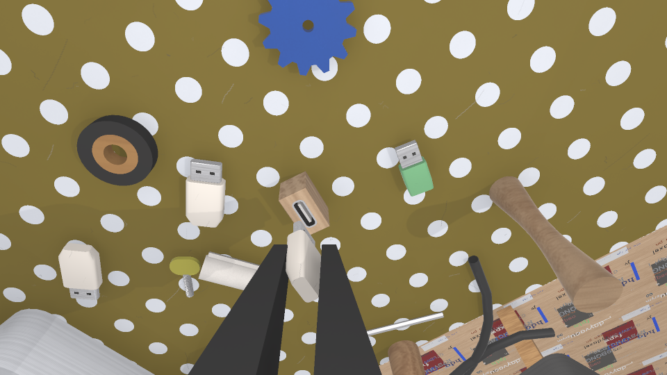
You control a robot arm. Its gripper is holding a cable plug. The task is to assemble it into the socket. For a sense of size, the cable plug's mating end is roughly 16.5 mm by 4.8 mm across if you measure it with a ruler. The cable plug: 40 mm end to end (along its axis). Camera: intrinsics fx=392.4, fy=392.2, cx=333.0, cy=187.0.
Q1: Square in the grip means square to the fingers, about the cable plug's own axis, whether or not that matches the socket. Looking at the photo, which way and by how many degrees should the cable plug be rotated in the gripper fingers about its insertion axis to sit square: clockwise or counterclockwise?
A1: clockwise, 27°
